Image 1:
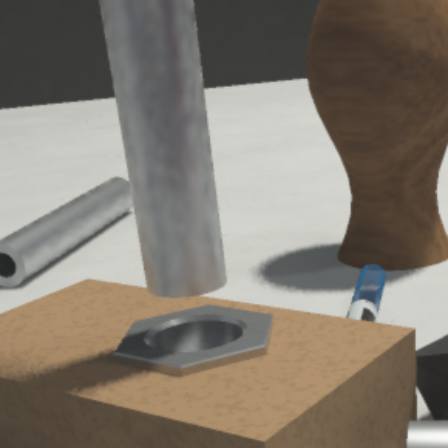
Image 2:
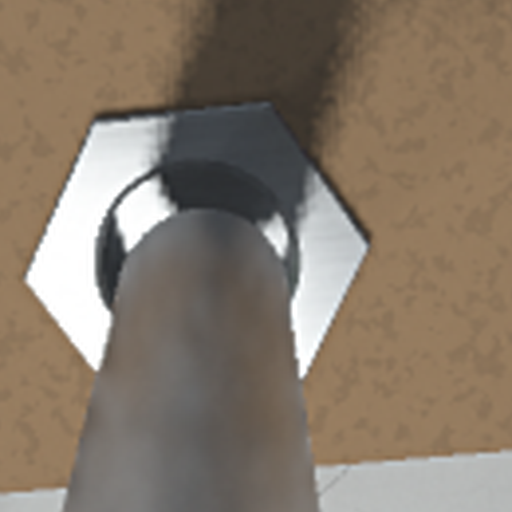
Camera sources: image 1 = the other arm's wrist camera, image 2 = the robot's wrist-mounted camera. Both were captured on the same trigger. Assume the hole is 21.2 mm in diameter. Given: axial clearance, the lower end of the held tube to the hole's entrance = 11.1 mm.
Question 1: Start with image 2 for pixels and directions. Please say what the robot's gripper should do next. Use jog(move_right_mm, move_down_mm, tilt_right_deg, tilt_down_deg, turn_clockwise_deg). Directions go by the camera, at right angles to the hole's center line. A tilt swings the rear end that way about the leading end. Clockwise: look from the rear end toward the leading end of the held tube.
jog(-0.9, -0.3, 0, 0, 0)
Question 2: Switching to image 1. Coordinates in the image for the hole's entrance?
(195, 332)
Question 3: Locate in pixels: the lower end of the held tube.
(187, 284)
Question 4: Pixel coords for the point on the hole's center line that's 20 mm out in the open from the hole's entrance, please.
(183, 246)
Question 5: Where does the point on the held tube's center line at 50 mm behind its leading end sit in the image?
(152, 38)
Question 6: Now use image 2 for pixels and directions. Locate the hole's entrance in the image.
(196, 263)
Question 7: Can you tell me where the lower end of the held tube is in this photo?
(203, 291)
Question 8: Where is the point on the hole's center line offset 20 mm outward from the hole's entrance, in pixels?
(193, 311)
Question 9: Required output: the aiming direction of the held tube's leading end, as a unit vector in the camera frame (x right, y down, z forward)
[0.05, -0.32, 0.95]
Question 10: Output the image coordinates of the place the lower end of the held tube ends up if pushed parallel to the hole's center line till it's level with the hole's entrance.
(204, 266)
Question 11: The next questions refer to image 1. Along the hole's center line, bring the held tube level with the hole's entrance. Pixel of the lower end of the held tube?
(194, 331)
